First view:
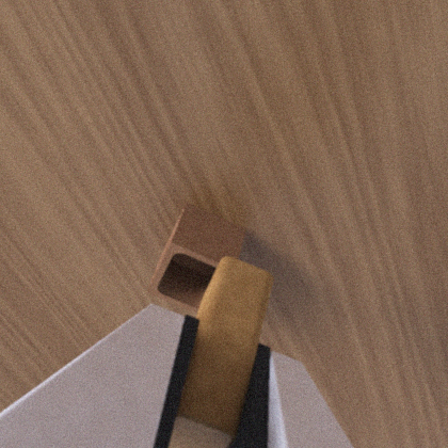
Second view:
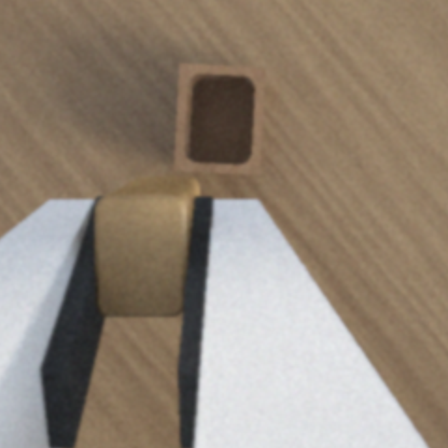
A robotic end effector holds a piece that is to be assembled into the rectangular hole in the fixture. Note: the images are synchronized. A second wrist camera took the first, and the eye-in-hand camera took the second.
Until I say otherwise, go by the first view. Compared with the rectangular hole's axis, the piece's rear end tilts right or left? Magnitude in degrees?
left, 1 degree
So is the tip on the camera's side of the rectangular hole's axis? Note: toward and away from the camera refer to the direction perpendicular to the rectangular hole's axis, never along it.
yes
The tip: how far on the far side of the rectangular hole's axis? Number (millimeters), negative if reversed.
-14.0
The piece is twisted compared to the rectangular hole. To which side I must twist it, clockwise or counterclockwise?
Clockwise
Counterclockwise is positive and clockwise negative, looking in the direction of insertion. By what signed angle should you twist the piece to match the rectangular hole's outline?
-3°
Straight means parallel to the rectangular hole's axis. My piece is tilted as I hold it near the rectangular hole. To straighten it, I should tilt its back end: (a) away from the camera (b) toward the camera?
a
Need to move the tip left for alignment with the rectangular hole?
yes
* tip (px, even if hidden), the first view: (238, 286)
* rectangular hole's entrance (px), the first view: (189, 281)
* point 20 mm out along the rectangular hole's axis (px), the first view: (162, 361)
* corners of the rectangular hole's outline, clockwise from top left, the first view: (175, 250), (225, 271), (201, 310), (154, 291)
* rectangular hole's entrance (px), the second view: (219, 119)
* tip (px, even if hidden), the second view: (165, 221)
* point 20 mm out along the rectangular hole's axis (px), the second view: (213, 114)
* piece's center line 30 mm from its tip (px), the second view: (143, 253)
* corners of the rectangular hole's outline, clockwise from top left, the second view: (188, 73), (256, 76), (251, 165), (183, 162)
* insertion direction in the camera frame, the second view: [0.02, 0.01, 1.00]
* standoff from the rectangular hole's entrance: 9.9 mm
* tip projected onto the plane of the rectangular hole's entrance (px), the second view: (172, 215)
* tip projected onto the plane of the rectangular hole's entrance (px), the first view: (248, 247)
